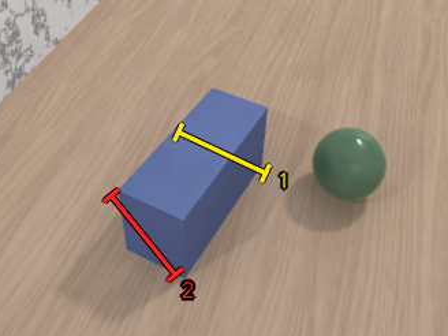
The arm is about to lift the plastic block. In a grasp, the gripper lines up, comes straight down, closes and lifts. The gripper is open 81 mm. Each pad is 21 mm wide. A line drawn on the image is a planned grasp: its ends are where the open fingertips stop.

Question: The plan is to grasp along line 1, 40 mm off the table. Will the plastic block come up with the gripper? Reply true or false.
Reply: true
